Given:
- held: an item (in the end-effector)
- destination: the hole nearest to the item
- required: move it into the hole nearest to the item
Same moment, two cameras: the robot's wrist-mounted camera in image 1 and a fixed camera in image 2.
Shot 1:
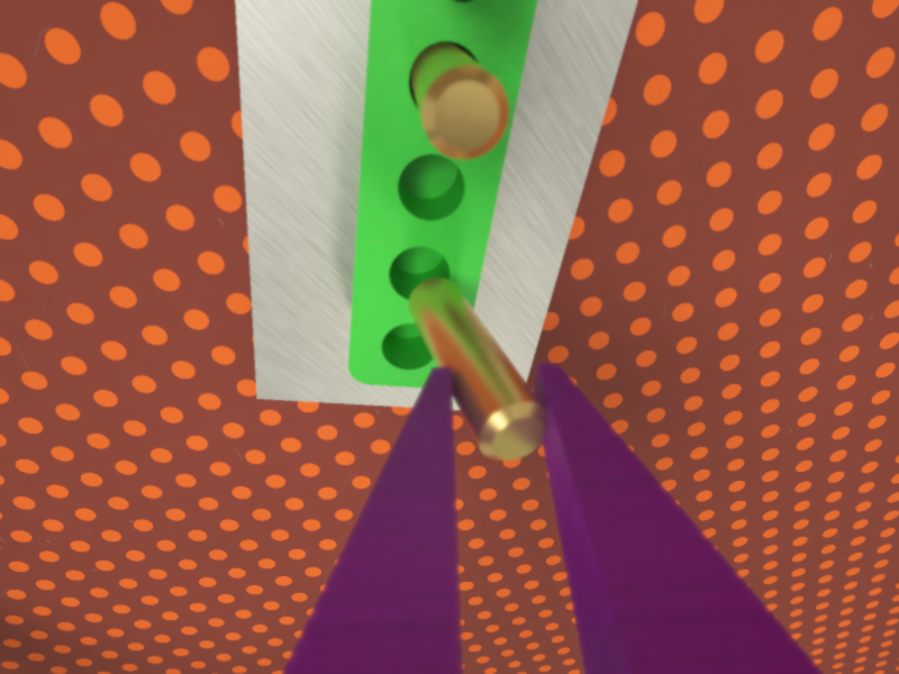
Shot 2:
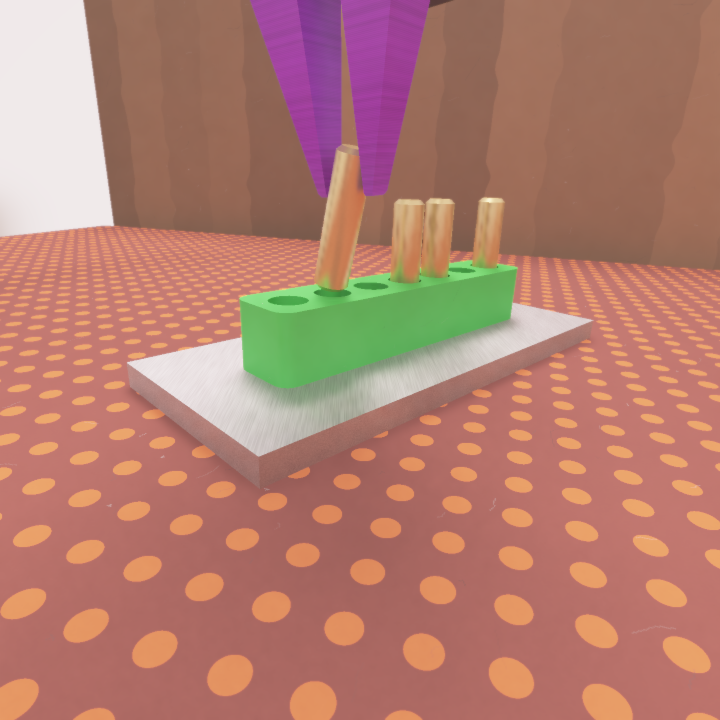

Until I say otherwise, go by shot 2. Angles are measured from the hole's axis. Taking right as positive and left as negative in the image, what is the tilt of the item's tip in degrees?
-9°
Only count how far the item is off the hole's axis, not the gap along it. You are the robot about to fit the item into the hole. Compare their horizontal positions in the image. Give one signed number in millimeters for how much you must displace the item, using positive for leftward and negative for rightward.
-1.1 mm
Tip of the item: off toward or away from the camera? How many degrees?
Away, 9°
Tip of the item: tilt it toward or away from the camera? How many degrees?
Toward, 9°
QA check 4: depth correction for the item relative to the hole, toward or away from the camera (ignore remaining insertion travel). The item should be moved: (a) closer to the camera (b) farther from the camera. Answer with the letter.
b
